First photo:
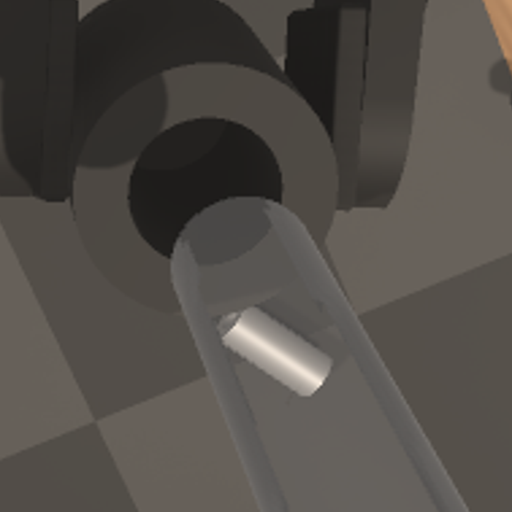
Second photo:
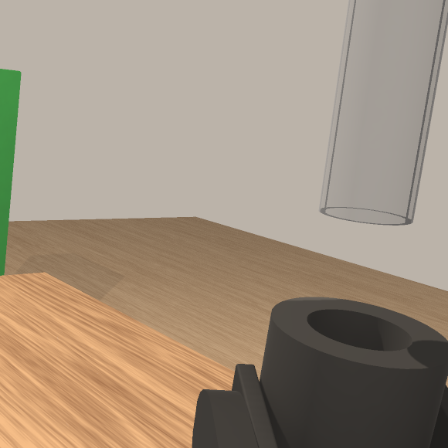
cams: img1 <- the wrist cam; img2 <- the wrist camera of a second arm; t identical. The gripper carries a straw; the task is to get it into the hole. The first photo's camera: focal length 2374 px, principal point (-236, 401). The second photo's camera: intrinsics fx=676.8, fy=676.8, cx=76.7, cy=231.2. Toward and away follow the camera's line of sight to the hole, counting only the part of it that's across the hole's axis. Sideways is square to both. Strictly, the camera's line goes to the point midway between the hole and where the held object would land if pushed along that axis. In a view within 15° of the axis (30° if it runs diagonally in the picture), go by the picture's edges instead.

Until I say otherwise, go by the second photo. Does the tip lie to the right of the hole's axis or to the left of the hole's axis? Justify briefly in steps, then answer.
Tip at (364, 215), hole at (358, 328)
Gap along the axis ≈ 13.0 mm
Pushed straight in, it lands at (343, 321)
Its miss has a component of 16.5 px left
Scale that way ≈ 9.26 px/mm
Offset = 16.5 / 9.26 = 1.8 mm
So: left
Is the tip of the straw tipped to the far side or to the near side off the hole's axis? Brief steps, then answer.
If it were straight, the straw would be seen about 79° from end-on
It's seen about 81° from end-on
Its tail end leans 81 - 79 = 2° to the far side, so its tip points to the near side
So: near side
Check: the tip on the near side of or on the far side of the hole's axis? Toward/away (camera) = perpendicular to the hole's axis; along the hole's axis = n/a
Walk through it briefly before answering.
The second photo: tip at (364, 215), hole at (358, 328)
The first photo: tip at (242, 264), hole at (205, 192)
Let g be the gap along the axis, d the offset away from the second photo's camera, and s the offset to the right in the second photo
s ≈ -1.8 mm
In the second photo it looks 12.6 mm out along the axis: 0.94 g + 0.35 d = 12.6
In the first photo it looks 0.1 mm across the axis (right is positive): -0.79 d - 0.61 s = 0.1
Solving: g = 12.9 mm, d = 1.3 mm
So: far side
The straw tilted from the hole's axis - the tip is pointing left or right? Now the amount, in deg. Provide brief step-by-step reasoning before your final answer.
Tip at (364, 215)
10 mm back along its center line: (378, 126)
If it were straight, that would be at (382, 127)
The difference has a component of 4.1 px left
At about 9.88 px/mm, that's 4.1 / 9.88 = 0.4 mm
Its tail end leans asin(0.4 / 10) = 2° that way, so its tip points right
So: 2° right
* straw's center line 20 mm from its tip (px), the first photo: (292, 368)
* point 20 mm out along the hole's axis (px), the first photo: (241, 266)
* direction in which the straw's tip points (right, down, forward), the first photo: [0.03, -0.38, 0.92]
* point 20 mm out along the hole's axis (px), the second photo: (394, 158)
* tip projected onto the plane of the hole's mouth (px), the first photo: (218, 215)
